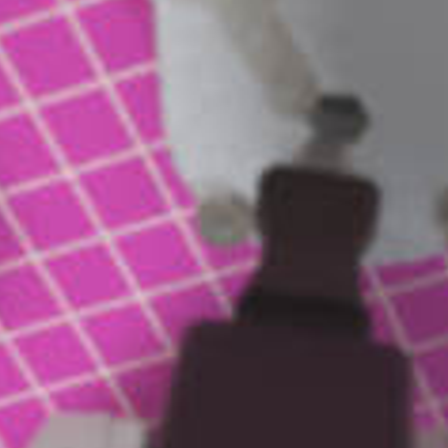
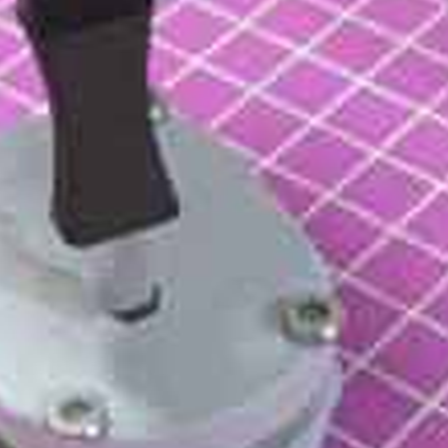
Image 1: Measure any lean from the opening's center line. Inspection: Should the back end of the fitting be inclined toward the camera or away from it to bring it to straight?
The back end should be inclined 6.1° away from the camera.
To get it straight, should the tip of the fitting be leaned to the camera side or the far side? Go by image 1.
Lean it 6.1° to the camera side.
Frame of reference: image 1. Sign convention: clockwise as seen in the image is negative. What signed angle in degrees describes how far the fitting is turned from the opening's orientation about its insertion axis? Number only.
-7.0
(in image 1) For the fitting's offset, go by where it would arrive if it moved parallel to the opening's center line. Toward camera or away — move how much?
2.3 mm toward the camera.
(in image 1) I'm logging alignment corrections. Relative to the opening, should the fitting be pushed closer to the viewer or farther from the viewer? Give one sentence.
It should be pushed closer to the viewer.
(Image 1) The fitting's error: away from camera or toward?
Away from the camera.
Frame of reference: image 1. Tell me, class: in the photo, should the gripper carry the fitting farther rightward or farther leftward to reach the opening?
It should carry it farther rightward.
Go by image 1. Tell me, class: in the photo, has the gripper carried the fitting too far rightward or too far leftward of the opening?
It has carried it too far leftward.
